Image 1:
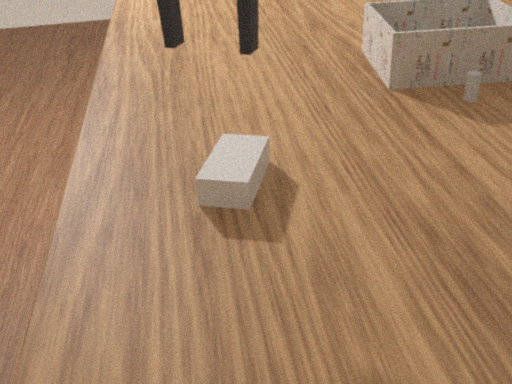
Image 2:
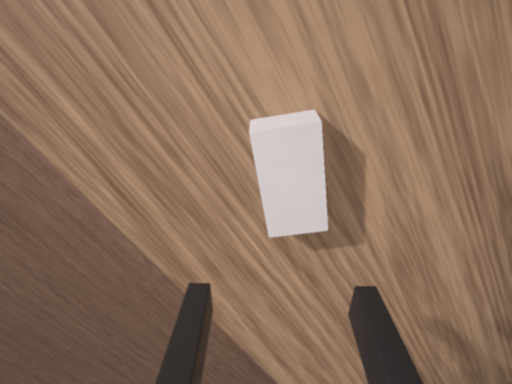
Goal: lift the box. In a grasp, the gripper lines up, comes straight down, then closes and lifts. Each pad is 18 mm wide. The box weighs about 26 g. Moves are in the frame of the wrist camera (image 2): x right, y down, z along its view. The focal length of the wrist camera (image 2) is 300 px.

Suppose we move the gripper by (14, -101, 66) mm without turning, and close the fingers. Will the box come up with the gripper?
No.

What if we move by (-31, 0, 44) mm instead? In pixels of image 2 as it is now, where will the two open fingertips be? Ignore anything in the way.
(168, 270) and (271, 272)

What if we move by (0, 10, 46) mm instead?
(223, 287) and (325, 289)

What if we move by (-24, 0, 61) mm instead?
(188, 263) and (281, 265)

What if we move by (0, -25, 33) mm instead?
(220, 228) and (331, 230)

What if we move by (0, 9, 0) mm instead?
(211, 319) and (351, 322)

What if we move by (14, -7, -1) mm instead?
(244, 282) and (384, 284)

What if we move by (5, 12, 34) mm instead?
(230, 298) and (340, 300)
